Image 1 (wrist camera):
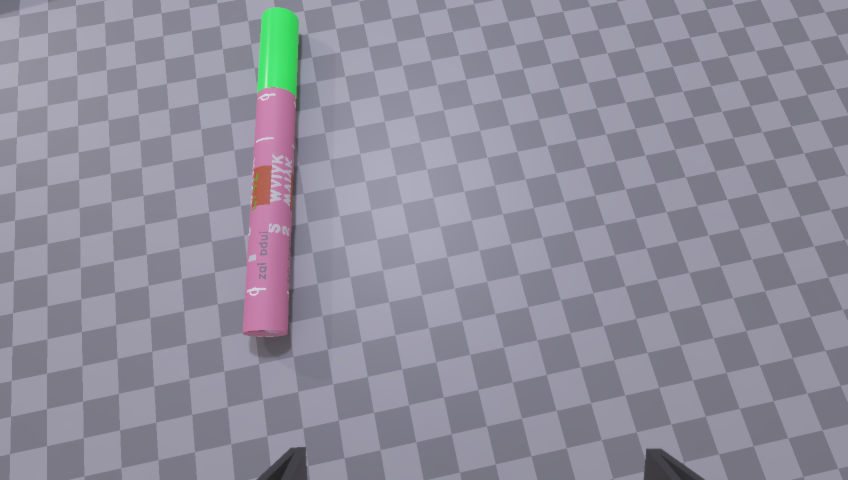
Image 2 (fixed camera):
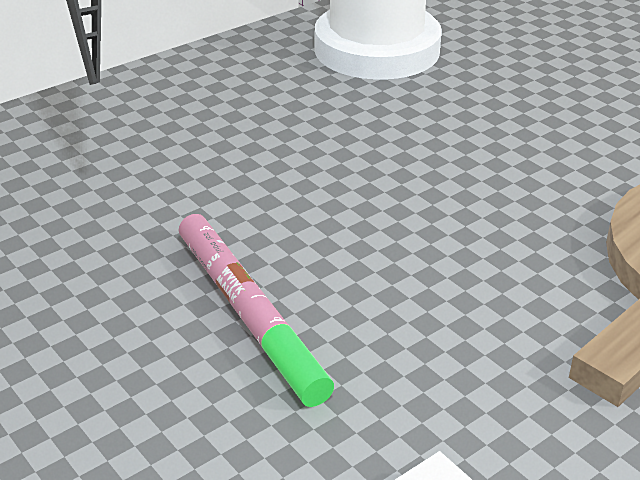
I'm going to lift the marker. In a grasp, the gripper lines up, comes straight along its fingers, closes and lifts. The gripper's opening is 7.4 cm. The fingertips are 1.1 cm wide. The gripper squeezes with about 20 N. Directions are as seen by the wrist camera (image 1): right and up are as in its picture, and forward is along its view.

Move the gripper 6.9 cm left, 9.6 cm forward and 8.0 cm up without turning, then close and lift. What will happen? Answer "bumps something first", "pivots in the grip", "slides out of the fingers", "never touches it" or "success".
slides out of the fingers

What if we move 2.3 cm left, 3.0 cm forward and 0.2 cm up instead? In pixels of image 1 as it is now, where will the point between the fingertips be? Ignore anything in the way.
[379, 417]

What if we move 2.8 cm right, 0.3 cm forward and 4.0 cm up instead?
[597, 289]

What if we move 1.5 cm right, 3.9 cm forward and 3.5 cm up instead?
[515, 295]

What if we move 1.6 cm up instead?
[475, 398]

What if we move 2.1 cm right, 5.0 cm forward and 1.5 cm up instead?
[528, 356]

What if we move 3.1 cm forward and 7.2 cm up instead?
[464, 163]

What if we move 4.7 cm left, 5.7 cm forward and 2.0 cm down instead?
[314, 457]

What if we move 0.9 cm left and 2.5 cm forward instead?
[431, 431]
